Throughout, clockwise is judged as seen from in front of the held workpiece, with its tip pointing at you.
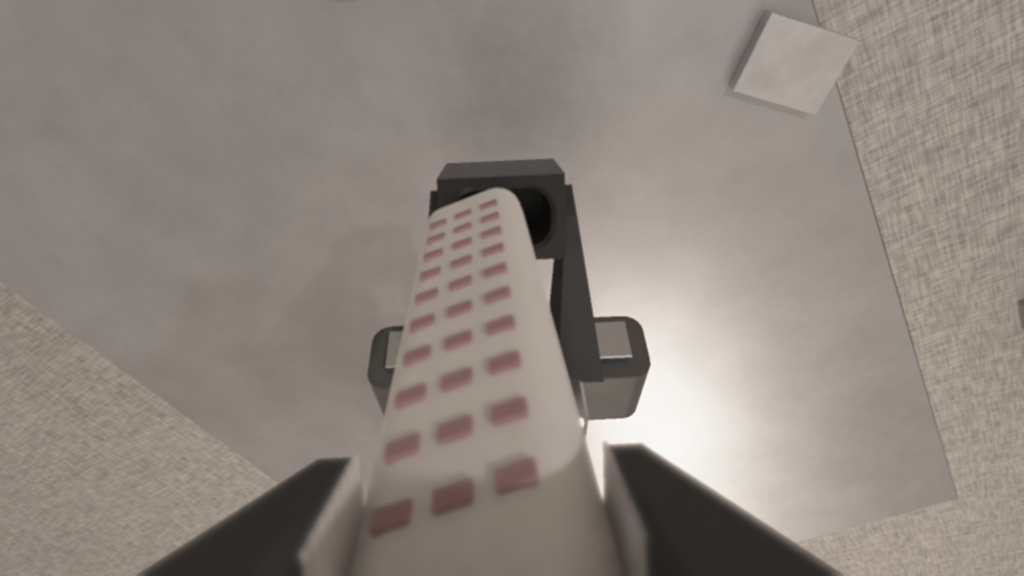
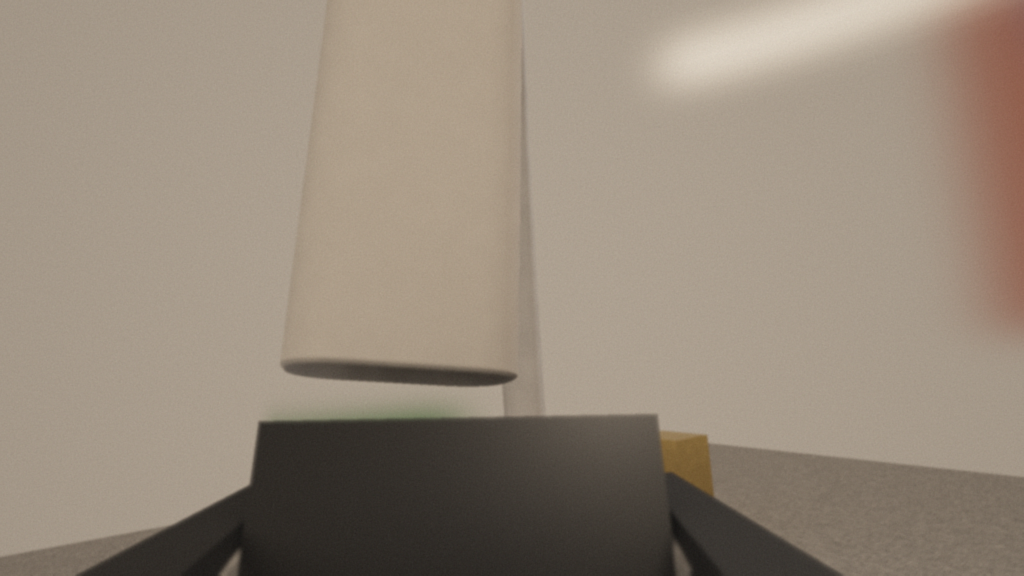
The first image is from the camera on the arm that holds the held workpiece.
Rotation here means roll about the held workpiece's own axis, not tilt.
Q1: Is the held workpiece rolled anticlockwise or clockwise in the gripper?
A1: Clockwise
